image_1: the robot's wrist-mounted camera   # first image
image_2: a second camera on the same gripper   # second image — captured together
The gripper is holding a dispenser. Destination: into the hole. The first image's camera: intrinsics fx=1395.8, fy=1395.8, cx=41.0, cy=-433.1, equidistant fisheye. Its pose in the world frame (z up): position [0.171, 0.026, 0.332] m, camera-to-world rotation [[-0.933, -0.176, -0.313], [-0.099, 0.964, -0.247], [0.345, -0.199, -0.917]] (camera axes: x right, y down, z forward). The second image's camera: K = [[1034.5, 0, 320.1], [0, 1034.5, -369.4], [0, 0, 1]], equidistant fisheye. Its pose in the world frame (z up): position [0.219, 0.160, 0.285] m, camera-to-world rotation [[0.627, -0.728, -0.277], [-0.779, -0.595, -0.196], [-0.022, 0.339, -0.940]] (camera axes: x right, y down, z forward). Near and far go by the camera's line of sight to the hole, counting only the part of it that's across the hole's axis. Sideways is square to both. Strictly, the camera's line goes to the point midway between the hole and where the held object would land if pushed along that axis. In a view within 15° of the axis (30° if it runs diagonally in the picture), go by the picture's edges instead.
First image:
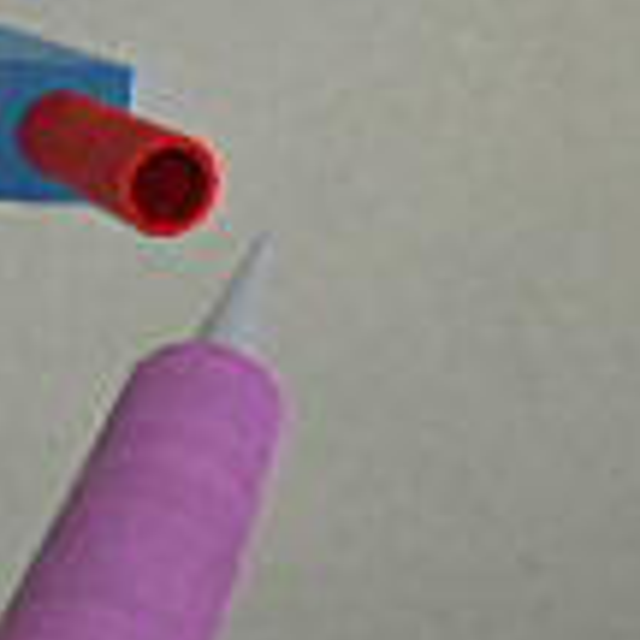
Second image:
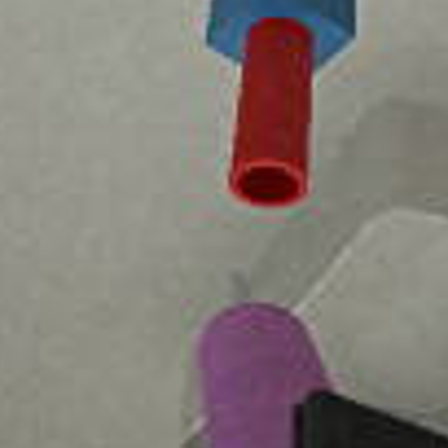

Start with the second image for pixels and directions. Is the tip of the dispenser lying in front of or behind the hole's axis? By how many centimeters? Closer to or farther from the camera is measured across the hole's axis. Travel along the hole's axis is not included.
0.13 cm behind
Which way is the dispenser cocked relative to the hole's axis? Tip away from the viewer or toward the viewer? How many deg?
39° away
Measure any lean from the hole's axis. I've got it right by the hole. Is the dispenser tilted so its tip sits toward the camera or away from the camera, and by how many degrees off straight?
Tip away from the camera, 39°
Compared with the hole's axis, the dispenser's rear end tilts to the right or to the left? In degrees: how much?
6° right
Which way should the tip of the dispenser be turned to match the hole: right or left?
Right
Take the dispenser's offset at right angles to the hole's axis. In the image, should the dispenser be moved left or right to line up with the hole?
Right
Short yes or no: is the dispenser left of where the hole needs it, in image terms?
Yes
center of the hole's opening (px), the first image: (169, 186)
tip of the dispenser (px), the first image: (264, 241)
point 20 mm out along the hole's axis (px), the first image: (232, 215)
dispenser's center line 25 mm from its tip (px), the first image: (231, 331)
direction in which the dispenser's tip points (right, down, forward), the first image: [0.30, 0.01, 0.95]
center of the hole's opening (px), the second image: (268, 185)
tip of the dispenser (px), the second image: (235, 275)
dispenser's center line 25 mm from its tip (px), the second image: (246, 317)
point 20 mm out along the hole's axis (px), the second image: (261, 262)
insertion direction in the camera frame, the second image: [0.02, -0.34, 0.94]
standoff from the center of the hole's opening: 2.29 cm
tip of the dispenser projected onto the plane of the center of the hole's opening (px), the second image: (244, 187)
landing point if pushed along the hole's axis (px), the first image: (189, 206)
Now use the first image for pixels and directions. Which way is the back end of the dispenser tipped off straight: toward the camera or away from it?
The back end is tipped toward the camera.
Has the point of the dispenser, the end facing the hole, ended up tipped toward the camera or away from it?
Away from it
